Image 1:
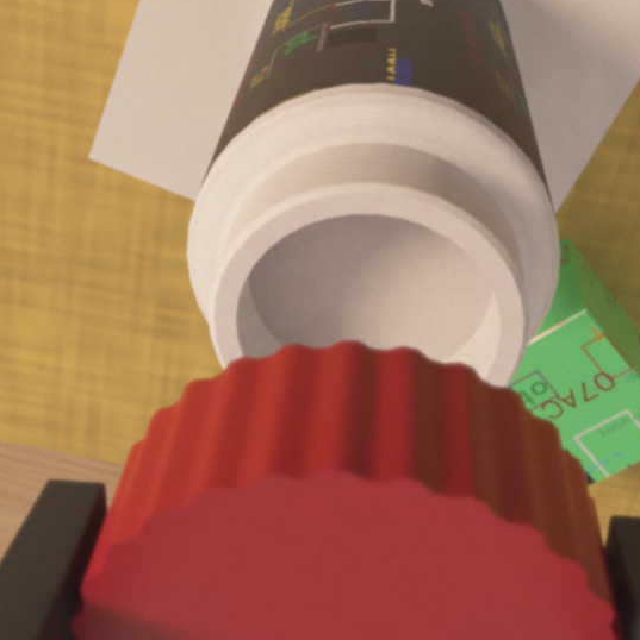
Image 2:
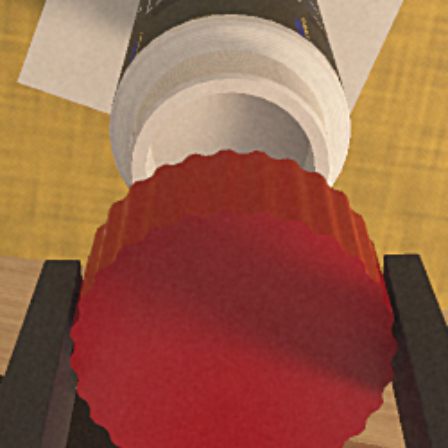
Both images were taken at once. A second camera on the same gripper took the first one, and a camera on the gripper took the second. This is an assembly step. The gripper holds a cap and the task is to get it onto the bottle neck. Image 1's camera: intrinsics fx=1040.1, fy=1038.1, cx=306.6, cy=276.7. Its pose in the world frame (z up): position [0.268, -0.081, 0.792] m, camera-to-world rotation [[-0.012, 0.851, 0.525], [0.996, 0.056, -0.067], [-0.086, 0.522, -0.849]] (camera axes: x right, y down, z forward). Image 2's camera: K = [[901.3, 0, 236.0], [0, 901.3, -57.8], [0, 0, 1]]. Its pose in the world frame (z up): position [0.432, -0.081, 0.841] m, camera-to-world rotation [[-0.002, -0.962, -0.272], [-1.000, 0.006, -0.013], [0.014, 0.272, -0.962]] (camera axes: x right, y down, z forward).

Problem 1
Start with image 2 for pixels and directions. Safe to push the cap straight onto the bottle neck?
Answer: Yes. It's lined up and straight, so slide it straight on.
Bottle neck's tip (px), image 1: [366, 330]
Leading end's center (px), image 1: [352, 534]
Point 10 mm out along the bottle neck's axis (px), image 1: [363, 378]
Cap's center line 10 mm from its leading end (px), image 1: [347, 617]
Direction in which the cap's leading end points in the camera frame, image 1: [0.09, -0.52, 0.85]
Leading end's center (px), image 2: [232, 280]
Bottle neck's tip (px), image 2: [230, 169]
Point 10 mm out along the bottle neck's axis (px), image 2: [231, 198]
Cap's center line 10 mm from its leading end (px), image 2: [233, 323]
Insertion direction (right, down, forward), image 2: [-0.01, -0.27, 0.96]
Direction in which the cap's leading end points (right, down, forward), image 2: [-0.01, -0.27, 0.96]
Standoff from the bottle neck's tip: 34.4 mm
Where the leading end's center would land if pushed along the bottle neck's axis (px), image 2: [230, 168]
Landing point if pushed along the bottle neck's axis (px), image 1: [366, 332]
